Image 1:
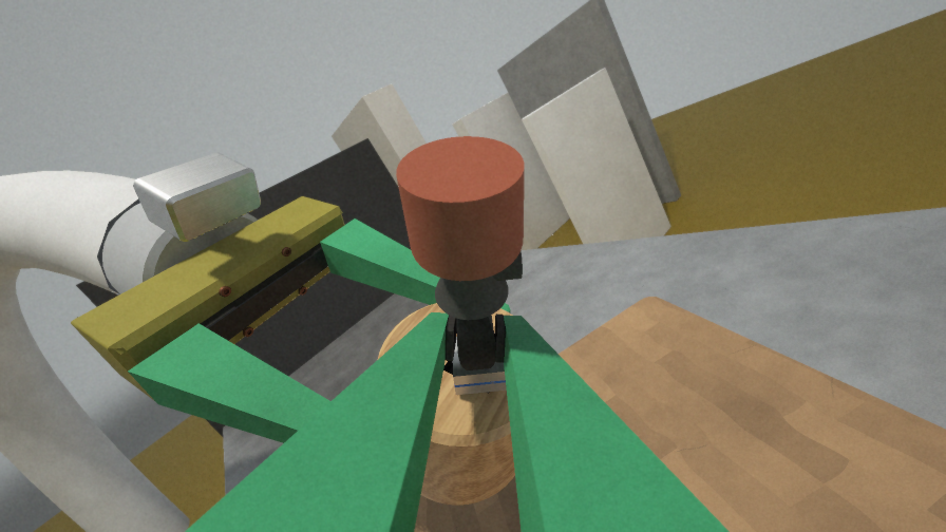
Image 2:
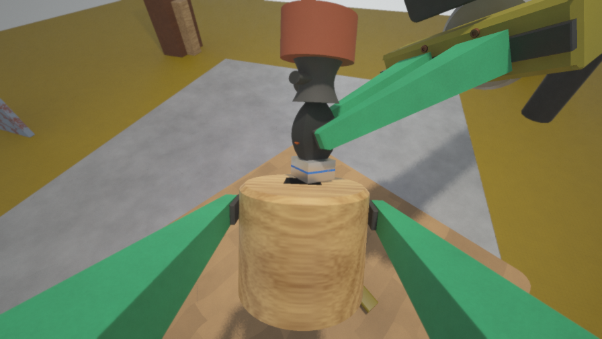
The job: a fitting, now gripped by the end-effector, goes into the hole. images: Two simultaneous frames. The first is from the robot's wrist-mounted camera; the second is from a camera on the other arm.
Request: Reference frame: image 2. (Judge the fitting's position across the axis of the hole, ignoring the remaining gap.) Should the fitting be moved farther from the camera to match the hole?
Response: No

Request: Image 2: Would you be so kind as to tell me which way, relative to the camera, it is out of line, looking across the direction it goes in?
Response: Away from the camera

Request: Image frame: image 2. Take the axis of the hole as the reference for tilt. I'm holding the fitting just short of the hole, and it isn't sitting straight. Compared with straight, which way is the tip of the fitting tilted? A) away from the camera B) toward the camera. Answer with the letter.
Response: A

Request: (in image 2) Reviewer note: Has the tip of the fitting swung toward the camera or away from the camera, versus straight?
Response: The tip has swung 7° away from the camera.

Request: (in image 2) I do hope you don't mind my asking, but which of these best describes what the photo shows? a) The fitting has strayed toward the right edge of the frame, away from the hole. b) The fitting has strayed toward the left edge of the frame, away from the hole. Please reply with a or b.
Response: a

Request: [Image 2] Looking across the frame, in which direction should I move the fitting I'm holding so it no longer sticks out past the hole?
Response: To the left.

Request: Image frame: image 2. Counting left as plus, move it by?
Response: 4.8 mm
